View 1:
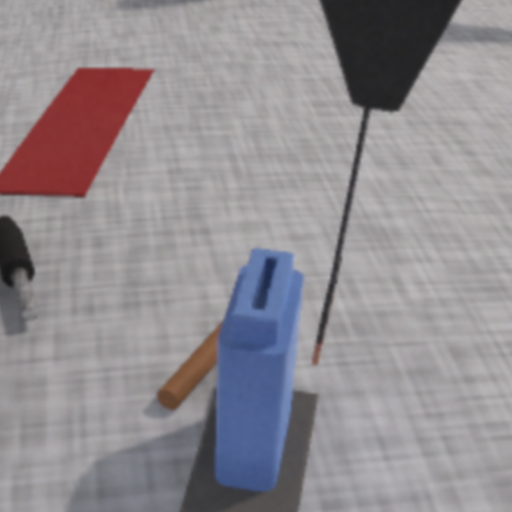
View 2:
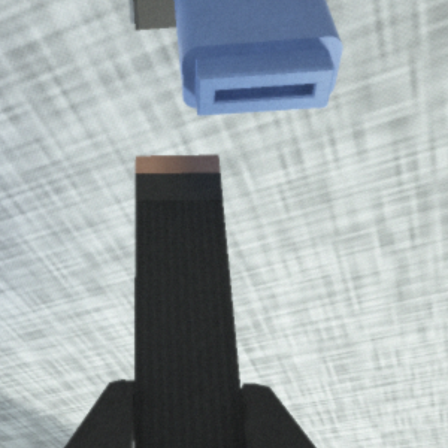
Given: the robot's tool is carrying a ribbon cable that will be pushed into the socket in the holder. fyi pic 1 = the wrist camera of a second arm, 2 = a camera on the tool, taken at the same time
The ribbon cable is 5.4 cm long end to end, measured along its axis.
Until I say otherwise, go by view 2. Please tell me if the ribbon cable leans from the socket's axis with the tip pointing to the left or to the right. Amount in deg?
right, 1°

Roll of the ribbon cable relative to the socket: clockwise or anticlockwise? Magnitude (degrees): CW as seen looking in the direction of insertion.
clockwise, 3°

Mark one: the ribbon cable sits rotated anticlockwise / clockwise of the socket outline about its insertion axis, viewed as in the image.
clockwise

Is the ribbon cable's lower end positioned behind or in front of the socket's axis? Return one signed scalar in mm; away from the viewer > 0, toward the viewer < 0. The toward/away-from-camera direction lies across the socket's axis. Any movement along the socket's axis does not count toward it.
9

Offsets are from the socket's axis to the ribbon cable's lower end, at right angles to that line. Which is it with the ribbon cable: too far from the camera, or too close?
Too far from the camera, 9 mm.

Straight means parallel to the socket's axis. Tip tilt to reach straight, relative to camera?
3° away from the camera.

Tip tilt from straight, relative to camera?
3° toward the camera.
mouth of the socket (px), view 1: (264,281)
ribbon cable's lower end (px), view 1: (321,335)
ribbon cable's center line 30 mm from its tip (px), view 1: (357,158)
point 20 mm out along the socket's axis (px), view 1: (271,173)
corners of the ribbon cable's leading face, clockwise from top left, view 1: (325,307), (331,309), (317,365), (310,364)
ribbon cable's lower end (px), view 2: (176,157)
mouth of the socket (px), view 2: (263,93)
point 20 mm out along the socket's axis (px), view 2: (283,184)
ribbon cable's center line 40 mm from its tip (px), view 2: (186,375)
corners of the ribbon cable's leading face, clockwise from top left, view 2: (135,155), (218,154), (218,158), (135,160)
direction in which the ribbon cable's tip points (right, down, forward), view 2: [0.03, -0.83, 0.56]
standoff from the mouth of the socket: 1 mm
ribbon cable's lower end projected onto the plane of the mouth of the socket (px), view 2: (176,152)
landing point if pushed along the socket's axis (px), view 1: (320,341)

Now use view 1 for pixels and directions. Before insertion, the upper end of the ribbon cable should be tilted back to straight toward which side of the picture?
Left

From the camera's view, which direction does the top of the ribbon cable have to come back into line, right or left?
Left
